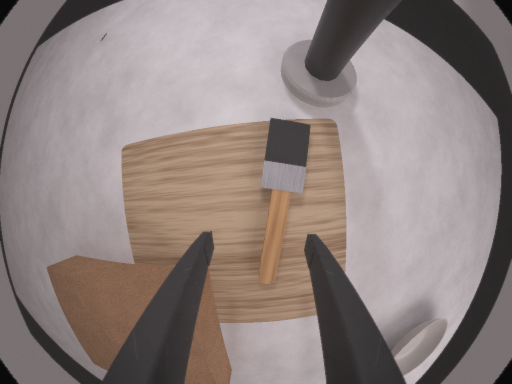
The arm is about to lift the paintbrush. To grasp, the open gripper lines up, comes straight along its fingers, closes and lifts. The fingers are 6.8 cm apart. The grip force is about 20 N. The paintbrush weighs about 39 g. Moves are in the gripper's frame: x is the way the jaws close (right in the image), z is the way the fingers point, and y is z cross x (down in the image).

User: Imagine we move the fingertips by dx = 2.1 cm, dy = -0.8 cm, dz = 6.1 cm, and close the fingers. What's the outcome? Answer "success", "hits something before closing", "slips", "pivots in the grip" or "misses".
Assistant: success

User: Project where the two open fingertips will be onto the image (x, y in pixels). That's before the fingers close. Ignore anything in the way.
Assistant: (246, 193) and (314, 194)

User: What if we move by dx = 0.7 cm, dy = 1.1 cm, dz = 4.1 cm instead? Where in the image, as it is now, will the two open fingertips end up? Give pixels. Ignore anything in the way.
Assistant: (231, 219) and (303, 221)

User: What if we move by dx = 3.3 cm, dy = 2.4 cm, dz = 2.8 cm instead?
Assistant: (258, 240) and (329, 239)

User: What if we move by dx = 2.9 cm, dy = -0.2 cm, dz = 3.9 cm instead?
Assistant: (254, 210) and (327, 211)

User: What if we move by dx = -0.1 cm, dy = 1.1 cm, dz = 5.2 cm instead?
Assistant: (224, 213) and (293, 215)

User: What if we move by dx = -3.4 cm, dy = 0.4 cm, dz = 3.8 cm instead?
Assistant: (187, 214) and (260, 217)

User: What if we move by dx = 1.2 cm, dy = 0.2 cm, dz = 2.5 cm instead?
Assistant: (233, 222) and (312, 224)
